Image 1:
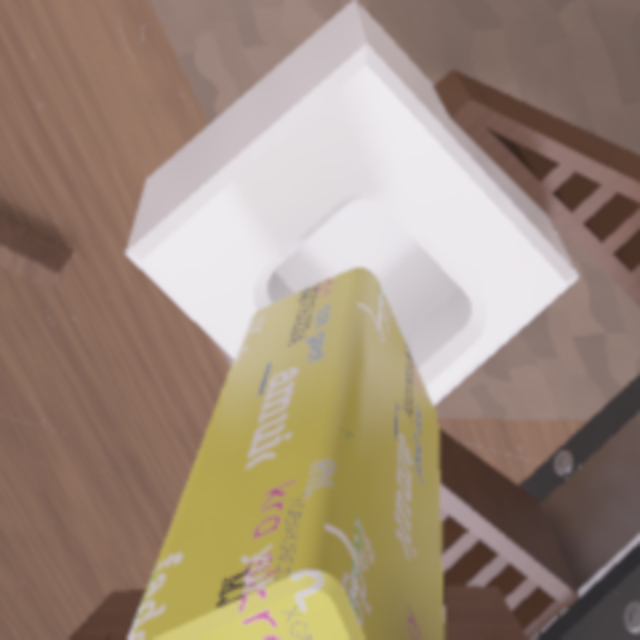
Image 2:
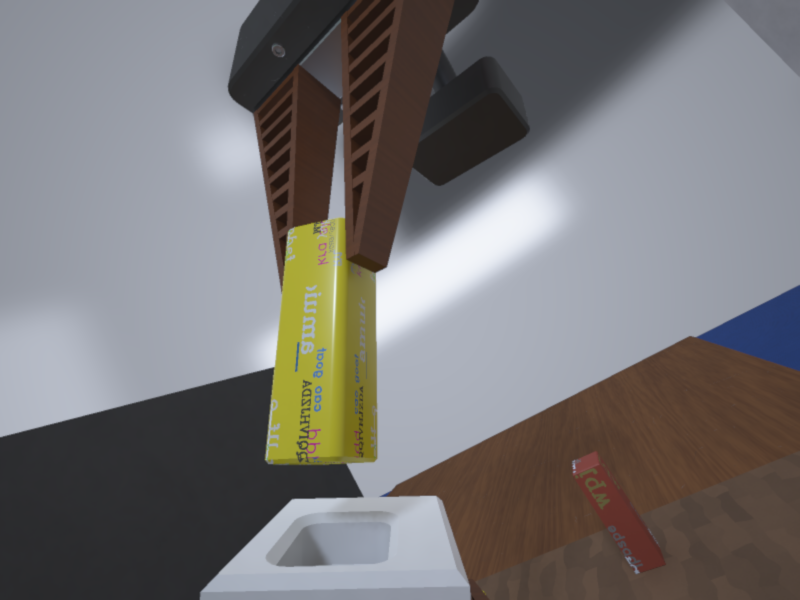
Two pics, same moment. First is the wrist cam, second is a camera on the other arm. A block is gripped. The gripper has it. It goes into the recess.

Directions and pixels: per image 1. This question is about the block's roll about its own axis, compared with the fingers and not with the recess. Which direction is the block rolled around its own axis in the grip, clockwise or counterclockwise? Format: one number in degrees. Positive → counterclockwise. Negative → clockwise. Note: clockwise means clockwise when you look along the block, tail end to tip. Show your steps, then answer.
Across its tip, its midline runs from x=283, y=397 to x=401, y=343
Square in the fingers, that would run from x=278, y=371 to x=407, y=369
So it's rolled about 24° counterclockwise
So: 24
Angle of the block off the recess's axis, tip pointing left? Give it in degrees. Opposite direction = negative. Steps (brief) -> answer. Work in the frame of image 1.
Tip at x=342, y=370
30 mm back along its center line: x=321, y=506
If it were straight, that would be at x=359, y=542
The difference has a component of 32.9 px left
At about 9.34 px/mm, that's 32.9 / 9.34 = 3.5 mm
Its tail end leans asin(3.5 / 30) = 7° that way, so its tip points right
So: -7
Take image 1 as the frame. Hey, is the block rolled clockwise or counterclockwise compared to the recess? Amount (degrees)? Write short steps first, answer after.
Across its tip, its midline runs from x=283, y=397 to x=401, y=343
Matched to the recess, that would run from x=293, y=413 to x=391, y=327
So it's rolled about 17° clockwise
So: clockwise, 17°
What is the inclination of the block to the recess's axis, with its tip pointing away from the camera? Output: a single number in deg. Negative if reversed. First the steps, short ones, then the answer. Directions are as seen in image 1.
Tip at x=342, y=370
30 mm back along its center line: x=321, y=506
If it were straight, that would be at x=359, y=542
The difference has a component of 39.1 px toward the camera
At about 8.3 px/mm, that's 39.1 / 8.3 = 4.7 mm
Its tail end leans asin(4.7 / 30) = 9° that way, so its tip points away from the camera
So: 9
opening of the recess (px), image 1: x=372, y=306
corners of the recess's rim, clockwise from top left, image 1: x=254, y=293, x=368, y=194, x=486, y=318, x=376, y=415
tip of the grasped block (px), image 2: x=325, y=463
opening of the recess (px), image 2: x=340, y=534
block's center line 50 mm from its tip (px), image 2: x=333, y=279
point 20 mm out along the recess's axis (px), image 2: x=340, y=440
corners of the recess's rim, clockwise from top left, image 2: x=306, y=515, x=391, y=513, x=386, y=559, x=269, y=562
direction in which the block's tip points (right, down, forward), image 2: [0.03, 0.91, -0.41]
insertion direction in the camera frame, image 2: [0.03, 0.98, -0.22]
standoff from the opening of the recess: 14.6 mm
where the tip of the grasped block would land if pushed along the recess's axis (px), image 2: x=324, y=529
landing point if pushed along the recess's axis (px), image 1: x=336, y=310
